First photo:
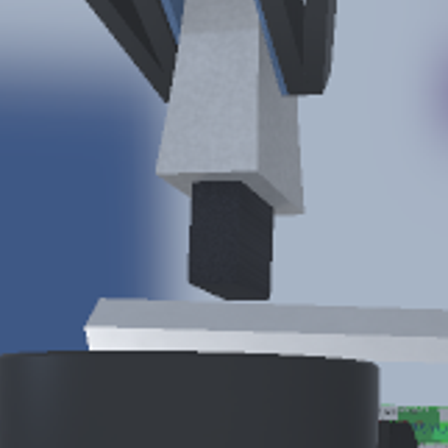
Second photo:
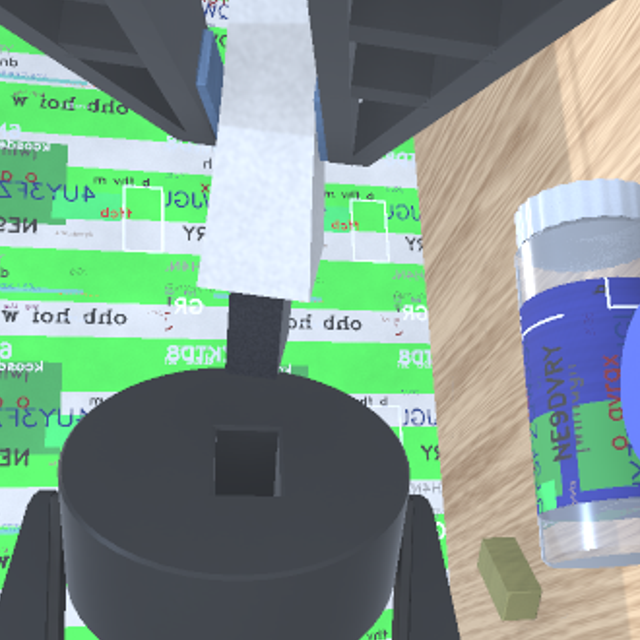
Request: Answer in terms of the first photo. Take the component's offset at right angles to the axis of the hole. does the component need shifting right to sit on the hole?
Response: no

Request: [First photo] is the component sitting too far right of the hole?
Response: yes

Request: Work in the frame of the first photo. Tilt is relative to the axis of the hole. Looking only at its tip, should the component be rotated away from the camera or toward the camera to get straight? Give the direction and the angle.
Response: Away from the camera, 2.8°

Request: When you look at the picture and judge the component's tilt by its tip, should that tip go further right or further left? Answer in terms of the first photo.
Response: The tip should go further right.

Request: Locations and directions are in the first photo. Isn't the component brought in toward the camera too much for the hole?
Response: No
